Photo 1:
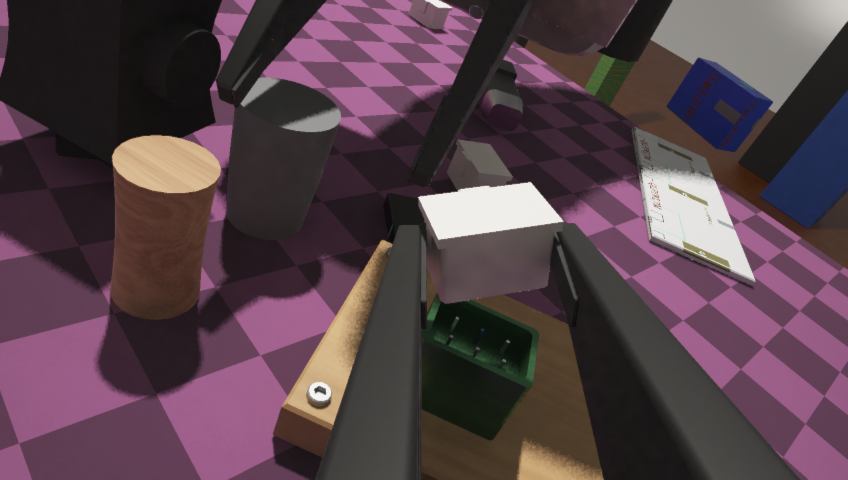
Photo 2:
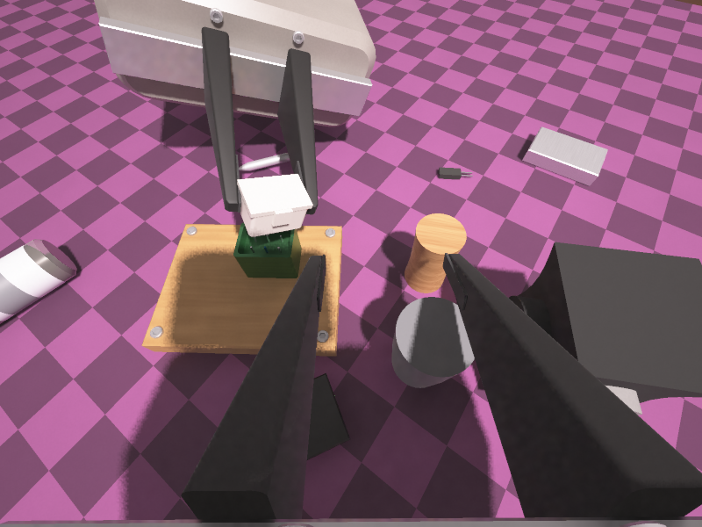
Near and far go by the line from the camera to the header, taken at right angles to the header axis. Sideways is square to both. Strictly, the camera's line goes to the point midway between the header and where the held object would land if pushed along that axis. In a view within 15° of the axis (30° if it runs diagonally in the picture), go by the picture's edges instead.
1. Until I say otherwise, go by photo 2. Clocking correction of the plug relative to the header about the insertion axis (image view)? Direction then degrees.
CW 28 deg

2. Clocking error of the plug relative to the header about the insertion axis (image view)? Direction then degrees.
CCW 28 deg

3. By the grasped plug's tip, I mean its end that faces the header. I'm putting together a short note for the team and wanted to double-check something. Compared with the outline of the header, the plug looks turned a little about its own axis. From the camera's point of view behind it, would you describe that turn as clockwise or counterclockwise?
Counterclockwise

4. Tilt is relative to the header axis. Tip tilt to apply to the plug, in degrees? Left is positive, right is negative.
-19°

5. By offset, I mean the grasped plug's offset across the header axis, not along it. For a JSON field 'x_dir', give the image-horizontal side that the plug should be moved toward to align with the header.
left

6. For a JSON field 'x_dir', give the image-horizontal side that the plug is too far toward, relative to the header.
right

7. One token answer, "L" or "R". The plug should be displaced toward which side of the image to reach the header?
L

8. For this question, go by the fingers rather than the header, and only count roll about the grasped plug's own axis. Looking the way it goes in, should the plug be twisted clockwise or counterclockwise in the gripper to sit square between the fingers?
It should be twisted clockwise in the gripper.

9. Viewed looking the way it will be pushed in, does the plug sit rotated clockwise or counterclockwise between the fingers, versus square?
counterclockwise

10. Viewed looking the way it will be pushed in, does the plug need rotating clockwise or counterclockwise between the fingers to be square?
clockwise
